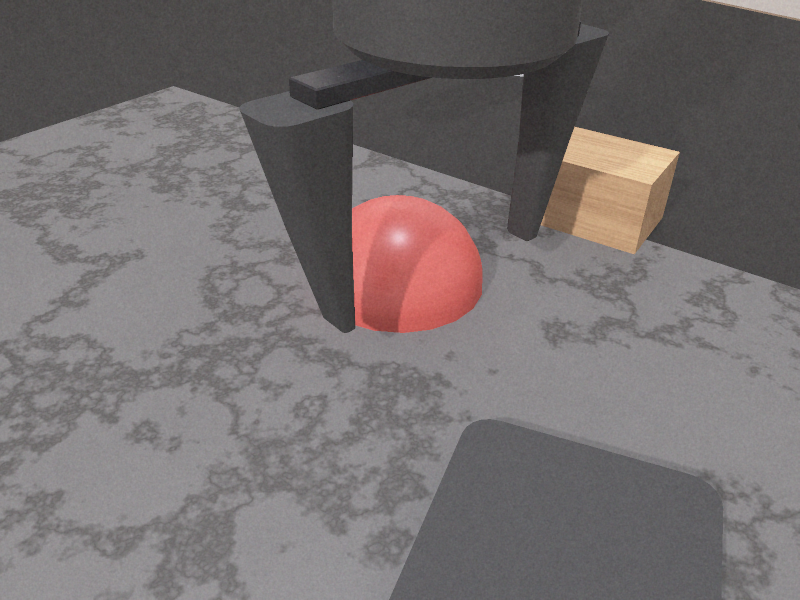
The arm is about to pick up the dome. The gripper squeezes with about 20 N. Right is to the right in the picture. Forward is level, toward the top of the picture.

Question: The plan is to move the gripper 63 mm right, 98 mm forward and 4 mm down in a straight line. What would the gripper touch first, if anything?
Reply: The dome
